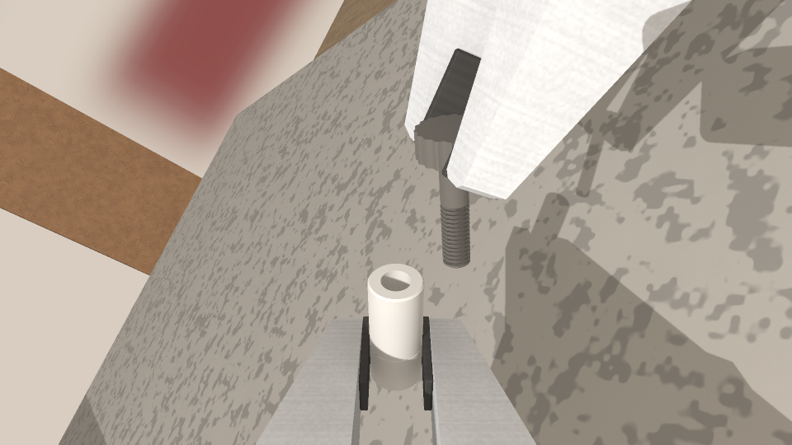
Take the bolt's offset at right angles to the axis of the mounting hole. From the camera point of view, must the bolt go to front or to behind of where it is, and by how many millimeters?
To front, 5 mm

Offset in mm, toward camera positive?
-5 mm

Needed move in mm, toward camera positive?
5 mm

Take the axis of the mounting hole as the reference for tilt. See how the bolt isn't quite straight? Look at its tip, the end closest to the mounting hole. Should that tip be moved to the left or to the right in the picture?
Left

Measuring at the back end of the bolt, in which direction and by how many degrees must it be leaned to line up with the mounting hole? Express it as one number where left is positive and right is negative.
-5°

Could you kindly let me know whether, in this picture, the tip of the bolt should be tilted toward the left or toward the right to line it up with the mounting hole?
The tip should be tilted toward the left.

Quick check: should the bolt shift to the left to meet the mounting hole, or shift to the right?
It should shift to the left.

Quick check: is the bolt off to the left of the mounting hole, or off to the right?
It's off to the right.

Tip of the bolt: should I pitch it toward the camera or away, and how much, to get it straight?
Away, 6°

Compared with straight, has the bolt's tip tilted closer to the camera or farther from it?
Closer to the camera.

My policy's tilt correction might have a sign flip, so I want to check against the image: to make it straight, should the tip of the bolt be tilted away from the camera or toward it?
The tip should be tilted away from the camera.
